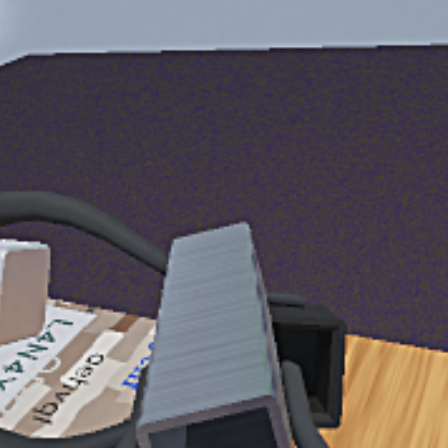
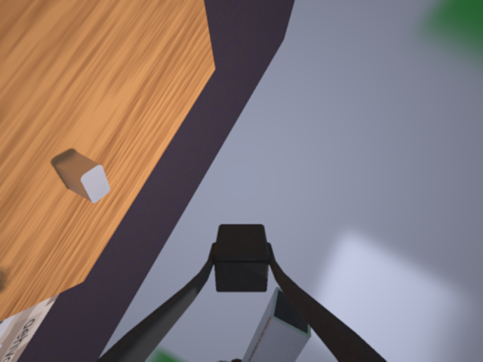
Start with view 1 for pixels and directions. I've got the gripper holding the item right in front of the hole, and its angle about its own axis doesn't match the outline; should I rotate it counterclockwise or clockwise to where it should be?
Rotate it 19° clockwise.
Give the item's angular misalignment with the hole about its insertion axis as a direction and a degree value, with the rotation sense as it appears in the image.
anticlockwise 19 deg
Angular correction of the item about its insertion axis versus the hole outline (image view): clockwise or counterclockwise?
clockwise
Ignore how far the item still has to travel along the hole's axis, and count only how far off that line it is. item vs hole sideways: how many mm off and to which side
18.8 mm, left
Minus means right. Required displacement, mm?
-18.8 mm
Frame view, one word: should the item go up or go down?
down
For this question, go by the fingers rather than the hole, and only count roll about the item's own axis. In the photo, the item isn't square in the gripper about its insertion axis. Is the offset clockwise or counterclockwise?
Counterclockwise
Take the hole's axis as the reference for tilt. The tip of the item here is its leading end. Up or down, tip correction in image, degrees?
Down 15°
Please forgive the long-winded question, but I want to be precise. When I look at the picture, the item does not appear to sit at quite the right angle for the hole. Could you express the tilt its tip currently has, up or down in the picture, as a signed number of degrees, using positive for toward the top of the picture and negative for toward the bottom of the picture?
+15°
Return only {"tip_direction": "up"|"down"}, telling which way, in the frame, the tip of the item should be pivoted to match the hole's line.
{"tip_direction": "down"}
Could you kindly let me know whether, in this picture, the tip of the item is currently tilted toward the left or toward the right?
The tip is tilted toward the right.
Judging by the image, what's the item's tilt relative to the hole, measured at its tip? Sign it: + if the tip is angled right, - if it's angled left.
3°
